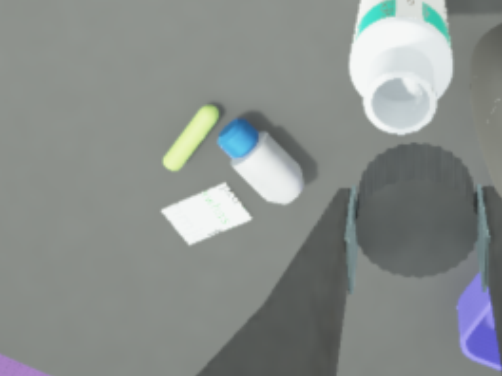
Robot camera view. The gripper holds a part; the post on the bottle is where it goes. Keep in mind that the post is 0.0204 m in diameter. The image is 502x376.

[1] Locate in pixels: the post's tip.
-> (400, 103)
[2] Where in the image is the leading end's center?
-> (416, 191)
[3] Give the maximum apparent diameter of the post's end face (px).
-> 69 px
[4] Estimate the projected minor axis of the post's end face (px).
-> 60 px
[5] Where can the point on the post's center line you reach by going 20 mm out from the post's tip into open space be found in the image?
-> (399, 144)
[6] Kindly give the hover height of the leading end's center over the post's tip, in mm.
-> 37.8 mm
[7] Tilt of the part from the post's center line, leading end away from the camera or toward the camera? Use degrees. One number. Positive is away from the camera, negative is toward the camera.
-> +1
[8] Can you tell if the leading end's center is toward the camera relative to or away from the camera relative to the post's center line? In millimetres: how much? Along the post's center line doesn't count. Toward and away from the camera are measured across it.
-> away, 0.7 mm
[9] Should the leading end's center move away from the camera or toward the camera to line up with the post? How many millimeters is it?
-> toward, 0.7 mm
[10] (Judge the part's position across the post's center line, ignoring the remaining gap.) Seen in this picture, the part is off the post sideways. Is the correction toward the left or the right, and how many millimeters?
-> Toward the left, 4.1 mm
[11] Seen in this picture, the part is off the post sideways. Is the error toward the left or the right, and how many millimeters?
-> Toward the right, 4.1 mm
